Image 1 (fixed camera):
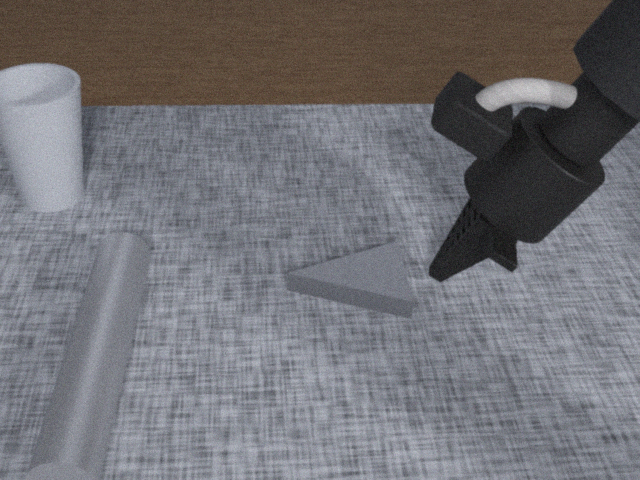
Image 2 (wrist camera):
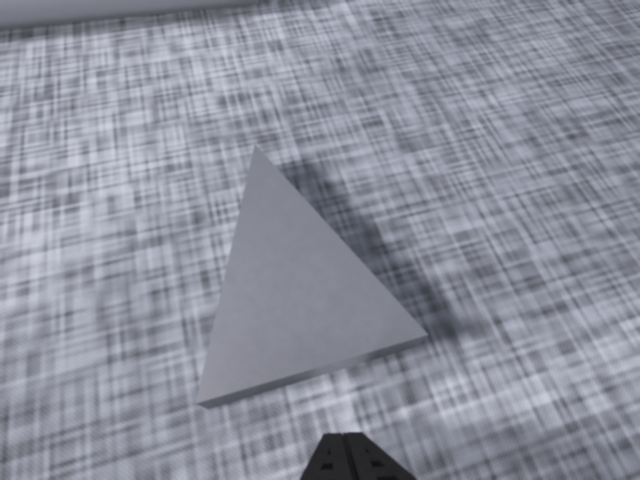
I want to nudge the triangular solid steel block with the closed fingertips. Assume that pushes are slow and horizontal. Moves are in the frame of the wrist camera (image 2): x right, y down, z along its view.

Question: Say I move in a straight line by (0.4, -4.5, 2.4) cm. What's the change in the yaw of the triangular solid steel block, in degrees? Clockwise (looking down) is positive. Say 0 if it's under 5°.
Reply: -32

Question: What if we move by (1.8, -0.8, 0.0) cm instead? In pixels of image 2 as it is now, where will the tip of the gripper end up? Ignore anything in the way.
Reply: (414, 421)
